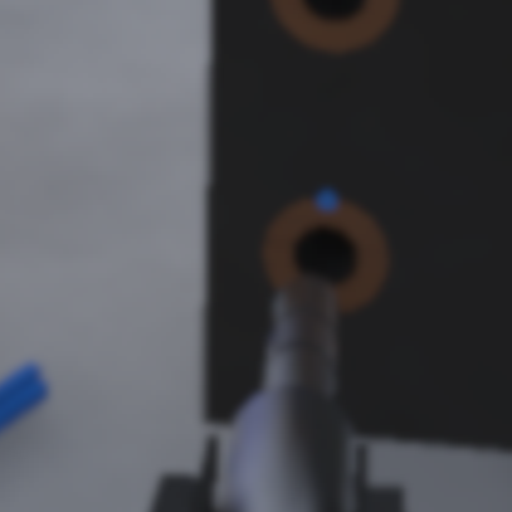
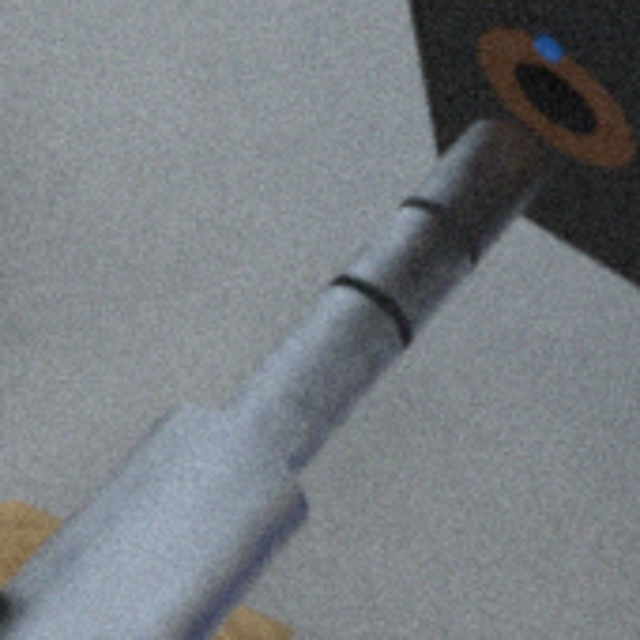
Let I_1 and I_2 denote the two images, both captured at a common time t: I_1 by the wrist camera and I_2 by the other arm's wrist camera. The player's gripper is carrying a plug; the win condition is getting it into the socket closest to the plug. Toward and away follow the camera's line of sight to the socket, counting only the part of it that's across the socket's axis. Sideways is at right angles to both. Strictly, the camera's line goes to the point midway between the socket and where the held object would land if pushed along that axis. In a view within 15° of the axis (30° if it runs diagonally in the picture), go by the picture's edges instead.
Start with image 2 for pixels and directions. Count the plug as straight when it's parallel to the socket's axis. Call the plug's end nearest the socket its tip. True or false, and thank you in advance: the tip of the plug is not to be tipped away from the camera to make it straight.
True
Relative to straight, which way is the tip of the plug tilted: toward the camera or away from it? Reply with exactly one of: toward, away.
away
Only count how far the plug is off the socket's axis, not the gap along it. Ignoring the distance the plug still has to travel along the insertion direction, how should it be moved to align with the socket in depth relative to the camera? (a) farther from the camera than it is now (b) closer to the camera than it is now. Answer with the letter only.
b
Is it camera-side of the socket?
No.
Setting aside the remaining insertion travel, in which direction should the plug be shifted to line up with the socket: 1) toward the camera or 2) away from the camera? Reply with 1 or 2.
1
